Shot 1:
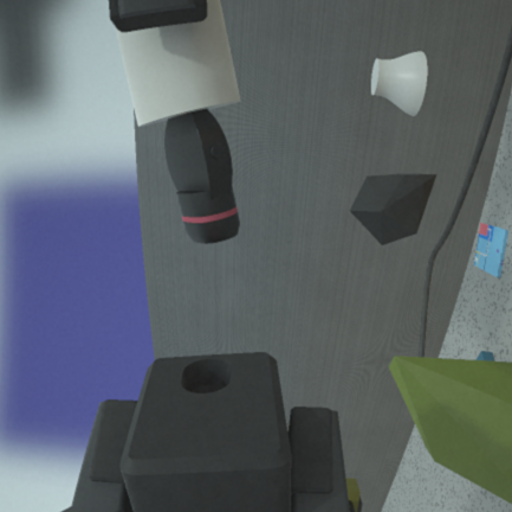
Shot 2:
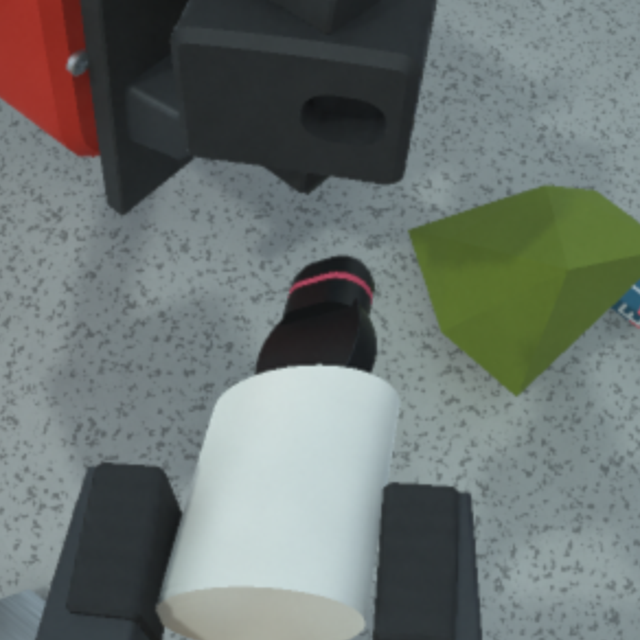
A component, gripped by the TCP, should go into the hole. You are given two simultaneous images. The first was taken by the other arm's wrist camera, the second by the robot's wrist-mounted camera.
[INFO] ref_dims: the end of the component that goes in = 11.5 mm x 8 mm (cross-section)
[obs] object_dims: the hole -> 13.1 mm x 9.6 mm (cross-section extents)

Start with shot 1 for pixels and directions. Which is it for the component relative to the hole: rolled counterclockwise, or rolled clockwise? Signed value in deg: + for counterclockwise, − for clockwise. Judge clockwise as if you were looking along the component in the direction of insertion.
33
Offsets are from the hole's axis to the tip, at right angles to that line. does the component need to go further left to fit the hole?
yes
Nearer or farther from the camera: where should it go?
nearer
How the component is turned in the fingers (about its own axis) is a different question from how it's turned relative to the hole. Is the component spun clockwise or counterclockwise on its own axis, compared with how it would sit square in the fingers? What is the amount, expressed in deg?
29° counterclockwise
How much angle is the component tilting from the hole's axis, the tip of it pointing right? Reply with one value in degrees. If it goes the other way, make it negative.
9
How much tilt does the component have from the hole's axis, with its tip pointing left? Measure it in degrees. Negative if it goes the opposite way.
-9
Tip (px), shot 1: (214, 236)
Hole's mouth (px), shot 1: (206, 375)
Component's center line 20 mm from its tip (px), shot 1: (189, 128)
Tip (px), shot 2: (335, 277)
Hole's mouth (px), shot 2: (343, 120)
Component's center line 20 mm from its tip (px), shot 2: (307, 393)
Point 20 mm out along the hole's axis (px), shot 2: (317, 220)
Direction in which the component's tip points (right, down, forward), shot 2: [0.14, -0.82, 0.55]
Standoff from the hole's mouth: 26 mm
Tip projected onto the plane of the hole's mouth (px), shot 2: (366, 141)
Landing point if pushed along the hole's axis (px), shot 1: (224, 364)
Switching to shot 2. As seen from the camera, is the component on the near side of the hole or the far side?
far
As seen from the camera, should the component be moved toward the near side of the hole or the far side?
near
